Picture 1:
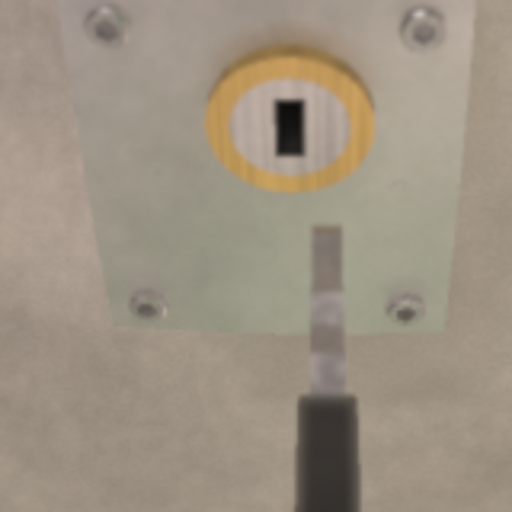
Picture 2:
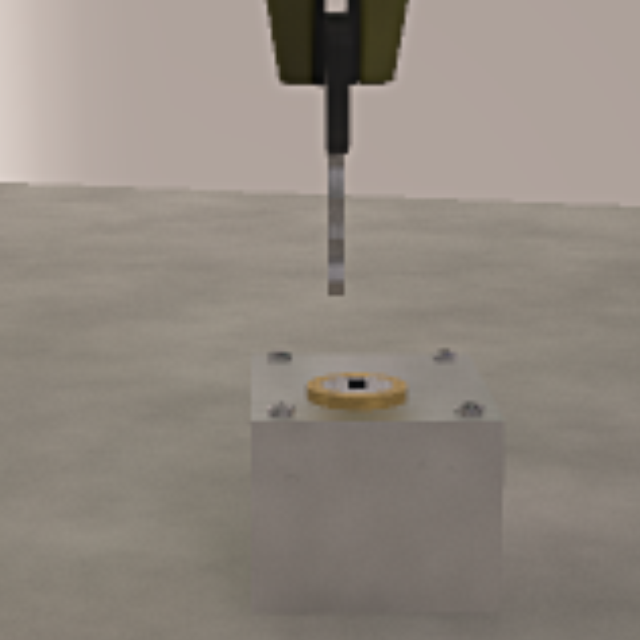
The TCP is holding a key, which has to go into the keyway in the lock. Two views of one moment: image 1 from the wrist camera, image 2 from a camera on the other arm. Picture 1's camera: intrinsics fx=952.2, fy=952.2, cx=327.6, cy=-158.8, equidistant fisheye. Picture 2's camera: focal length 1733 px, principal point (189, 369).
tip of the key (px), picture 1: (327, 233)
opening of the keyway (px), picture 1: (289, 128)
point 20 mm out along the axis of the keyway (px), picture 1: (282, 254)
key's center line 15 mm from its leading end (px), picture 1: (327, 352)
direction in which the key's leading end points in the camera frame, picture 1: [0.00, -0.33, 0.94]
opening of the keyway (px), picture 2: (357, 384)
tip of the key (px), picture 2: (335, 294)
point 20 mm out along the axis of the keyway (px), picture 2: (358, 278)
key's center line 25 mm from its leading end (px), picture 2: (335, 157)
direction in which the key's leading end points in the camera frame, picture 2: [0.02, 0.97, 0.22]
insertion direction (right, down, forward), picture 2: [0.01, 0.97, 0.23]
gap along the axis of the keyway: 17 mm
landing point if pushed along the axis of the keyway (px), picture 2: (335, 384)
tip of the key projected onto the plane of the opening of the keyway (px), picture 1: (327, 129)
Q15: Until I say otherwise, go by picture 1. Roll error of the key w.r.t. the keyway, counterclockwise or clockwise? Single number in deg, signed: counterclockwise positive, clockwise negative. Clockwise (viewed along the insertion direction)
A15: 0.0
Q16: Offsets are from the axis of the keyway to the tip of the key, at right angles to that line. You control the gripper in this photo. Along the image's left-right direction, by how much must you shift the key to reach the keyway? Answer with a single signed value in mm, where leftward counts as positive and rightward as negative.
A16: +4 mm
